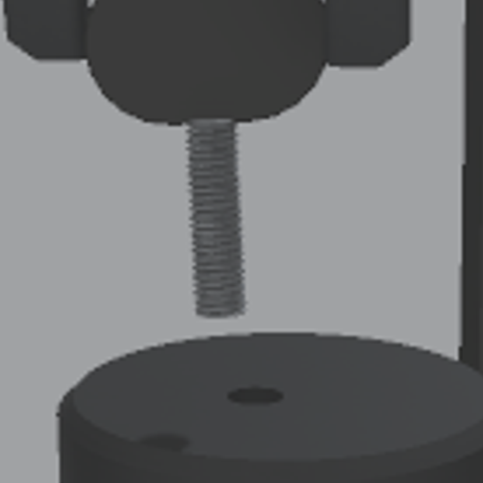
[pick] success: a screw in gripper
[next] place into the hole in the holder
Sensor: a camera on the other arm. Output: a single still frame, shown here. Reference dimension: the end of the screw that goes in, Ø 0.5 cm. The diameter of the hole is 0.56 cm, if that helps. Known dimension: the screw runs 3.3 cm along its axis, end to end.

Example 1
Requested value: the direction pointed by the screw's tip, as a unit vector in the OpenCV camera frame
[0.04, 0.93, 0.36]

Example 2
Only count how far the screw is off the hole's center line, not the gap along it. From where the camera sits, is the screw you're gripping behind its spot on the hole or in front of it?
In front

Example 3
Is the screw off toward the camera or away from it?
toward

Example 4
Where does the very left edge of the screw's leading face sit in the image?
(195, 313)

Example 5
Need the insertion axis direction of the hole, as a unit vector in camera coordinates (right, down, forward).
[0.00, 0.93, 0.38]

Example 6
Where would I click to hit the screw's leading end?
(220, 312)

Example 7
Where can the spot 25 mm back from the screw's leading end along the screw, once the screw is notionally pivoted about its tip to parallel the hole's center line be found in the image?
(218, 46)

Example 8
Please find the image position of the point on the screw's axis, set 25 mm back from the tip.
(207, 46)

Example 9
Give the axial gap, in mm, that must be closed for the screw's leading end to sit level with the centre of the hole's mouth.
10 mm

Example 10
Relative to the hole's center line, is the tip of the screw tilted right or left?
right

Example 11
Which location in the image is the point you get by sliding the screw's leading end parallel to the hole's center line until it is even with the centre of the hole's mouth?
(221, 409)

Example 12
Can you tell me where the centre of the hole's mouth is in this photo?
(255, 396)

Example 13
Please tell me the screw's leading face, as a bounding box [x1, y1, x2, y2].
[195, 306, 246, 318]
